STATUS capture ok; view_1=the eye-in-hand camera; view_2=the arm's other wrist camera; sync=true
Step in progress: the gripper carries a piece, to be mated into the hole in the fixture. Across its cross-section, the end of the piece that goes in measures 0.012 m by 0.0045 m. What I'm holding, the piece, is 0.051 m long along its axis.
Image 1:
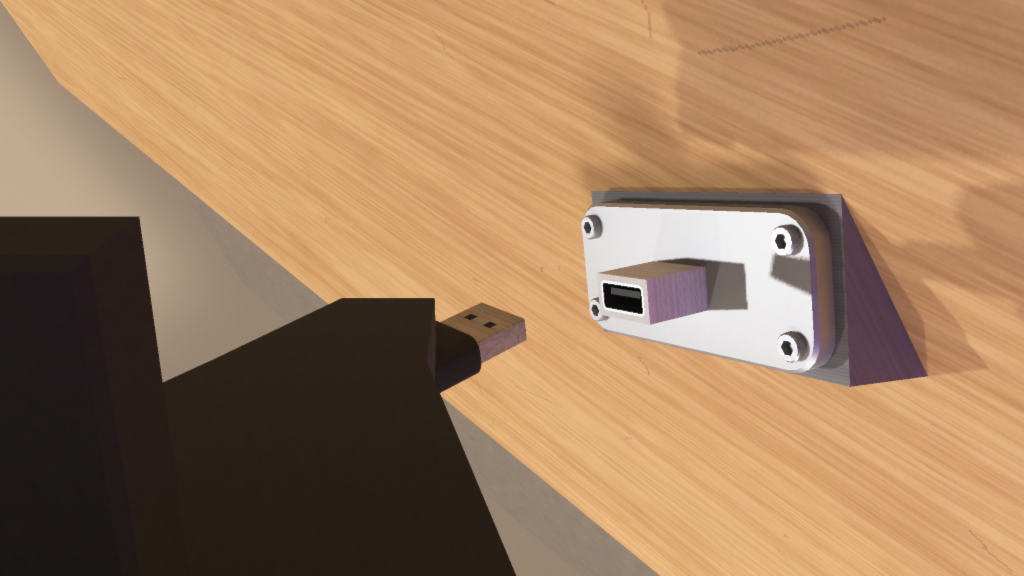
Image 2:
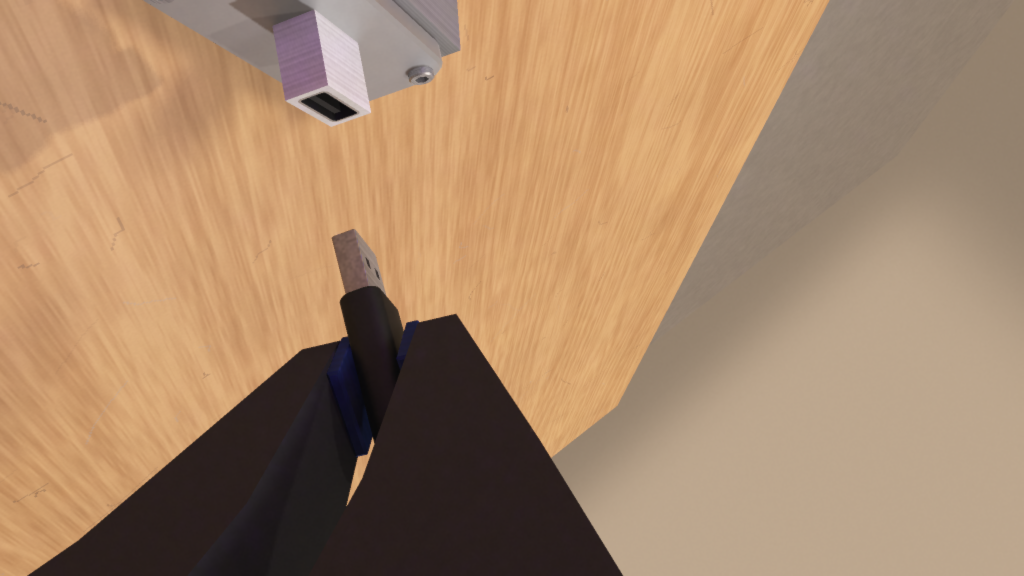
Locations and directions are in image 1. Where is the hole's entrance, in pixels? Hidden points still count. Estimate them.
(622, 298)

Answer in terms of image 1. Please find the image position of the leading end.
(504, 320)

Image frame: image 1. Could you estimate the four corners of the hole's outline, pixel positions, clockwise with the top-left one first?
(602, 282), (641, 288), (643, 314), (604, 307)

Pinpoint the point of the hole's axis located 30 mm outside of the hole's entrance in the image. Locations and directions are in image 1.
(491, 327)

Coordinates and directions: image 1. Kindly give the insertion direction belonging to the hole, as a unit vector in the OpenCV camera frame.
[0.86, -0.18, 0.49]

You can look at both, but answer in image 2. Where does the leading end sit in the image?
(353, 245)

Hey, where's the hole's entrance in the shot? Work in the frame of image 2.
(329, 107)

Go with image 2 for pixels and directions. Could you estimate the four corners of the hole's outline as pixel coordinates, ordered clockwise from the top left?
(299, 100), (324, 91), (358, 112), (334, 121)

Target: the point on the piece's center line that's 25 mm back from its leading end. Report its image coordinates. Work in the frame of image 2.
(386, 370)

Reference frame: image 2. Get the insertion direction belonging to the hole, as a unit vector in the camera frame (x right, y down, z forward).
[-0.20, -0.96, 0.20]

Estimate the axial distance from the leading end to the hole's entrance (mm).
27 mm

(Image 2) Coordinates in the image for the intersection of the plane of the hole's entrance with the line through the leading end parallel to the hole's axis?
(329, 109)

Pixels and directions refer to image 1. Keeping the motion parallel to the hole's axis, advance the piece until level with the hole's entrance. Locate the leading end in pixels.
(619, 294)

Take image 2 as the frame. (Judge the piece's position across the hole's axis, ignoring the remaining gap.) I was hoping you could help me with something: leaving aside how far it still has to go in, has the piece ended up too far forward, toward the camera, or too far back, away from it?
back

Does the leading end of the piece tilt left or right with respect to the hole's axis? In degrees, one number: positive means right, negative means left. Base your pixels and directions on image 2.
-3.8

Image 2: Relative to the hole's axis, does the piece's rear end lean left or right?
right

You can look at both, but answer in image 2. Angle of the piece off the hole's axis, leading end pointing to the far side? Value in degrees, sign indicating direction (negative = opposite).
12.9

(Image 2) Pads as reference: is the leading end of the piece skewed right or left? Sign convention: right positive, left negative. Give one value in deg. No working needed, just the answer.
-6.7

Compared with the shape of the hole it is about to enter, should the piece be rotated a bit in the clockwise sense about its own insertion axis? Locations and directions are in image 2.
No

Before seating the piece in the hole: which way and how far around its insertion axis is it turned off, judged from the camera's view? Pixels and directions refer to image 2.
clockwise 11.9°

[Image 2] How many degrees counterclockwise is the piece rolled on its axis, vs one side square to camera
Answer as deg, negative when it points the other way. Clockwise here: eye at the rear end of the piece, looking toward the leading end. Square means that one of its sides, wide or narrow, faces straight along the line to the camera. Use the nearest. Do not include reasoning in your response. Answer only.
12.4
